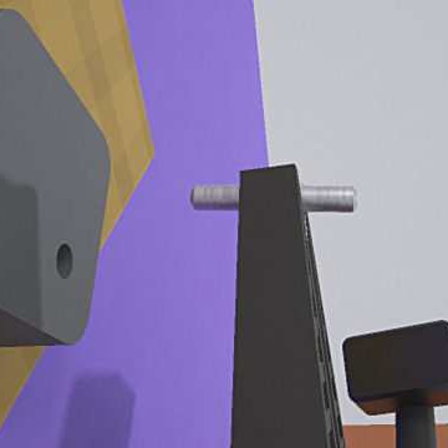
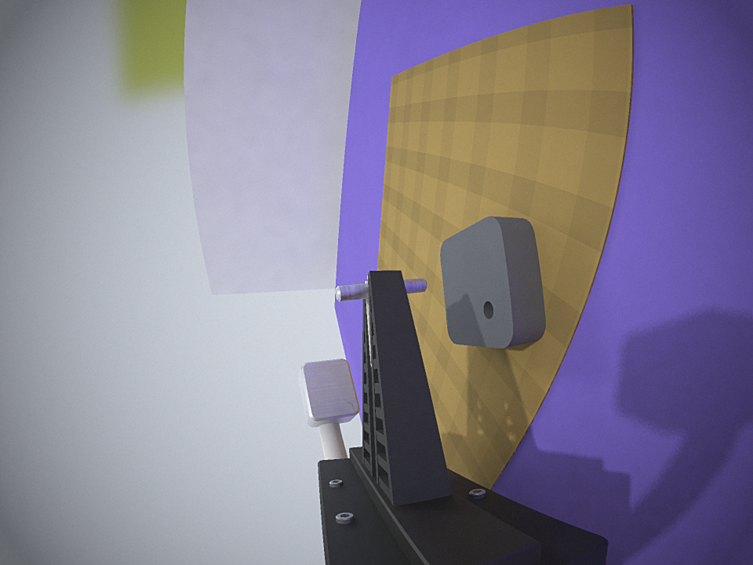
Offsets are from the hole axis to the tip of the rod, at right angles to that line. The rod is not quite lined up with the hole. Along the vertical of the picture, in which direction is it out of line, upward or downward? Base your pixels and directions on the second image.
Upward
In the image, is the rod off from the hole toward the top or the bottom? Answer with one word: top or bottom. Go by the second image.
top
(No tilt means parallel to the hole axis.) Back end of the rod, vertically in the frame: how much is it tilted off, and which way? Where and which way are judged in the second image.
2.6°, down
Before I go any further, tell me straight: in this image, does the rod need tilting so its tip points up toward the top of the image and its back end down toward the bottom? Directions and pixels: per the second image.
No
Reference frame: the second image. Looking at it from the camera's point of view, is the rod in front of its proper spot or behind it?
behind
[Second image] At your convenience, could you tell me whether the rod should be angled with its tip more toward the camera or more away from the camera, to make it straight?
Toward
